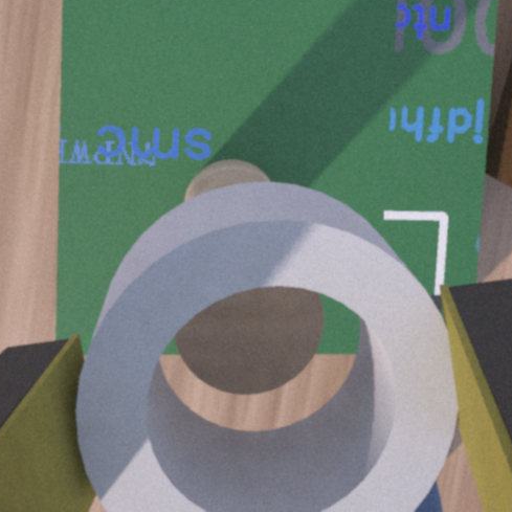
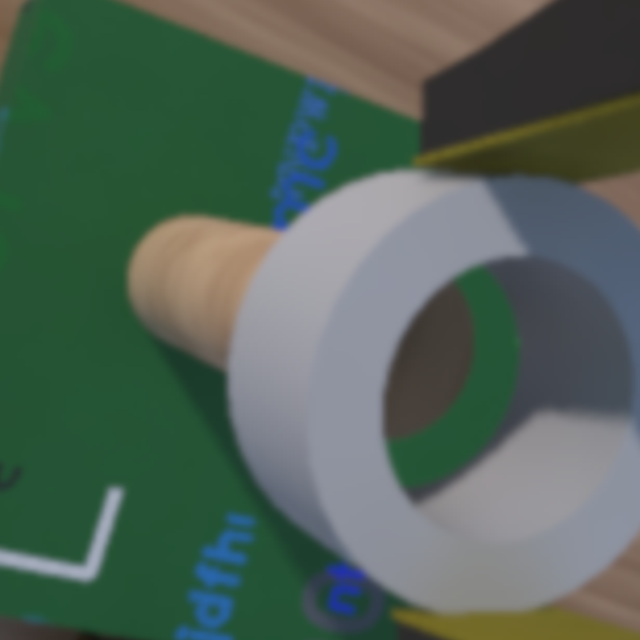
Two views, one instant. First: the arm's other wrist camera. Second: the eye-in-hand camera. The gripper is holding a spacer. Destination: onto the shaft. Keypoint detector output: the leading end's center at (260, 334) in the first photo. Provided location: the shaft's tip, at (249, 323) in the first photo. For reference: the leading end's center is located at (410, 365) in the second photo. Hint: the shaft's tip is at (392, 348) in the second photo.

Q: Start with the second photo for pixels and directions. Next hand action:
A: It's lined up and straight, so push it straight on.
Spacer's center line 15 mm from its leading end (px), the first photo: (271, 393)
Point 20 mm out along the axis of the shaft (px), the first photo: (261, 399)
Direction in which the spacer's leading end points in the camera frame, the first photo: [-0.13, -0.11, 0.98]
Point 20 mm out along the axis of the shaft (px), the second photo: (501, 384)
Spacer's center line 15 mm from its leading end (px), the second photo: (494, 394)
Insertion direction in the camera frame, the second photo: [-0.40, -0.13, 0.91]
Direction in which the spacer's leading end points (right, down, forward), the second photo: [-0.40, -0.13, 0.91]
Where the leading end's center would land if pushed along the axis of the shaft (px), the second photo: (391, 358)
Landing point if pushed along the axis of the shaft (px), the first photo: (257, 321)
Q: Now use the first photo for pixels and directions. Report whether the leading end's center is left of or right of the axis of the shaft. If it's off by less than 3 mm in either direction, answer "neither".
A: neither
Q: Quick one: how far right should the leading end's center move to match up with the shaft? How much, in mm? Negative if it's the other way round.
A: -1.0
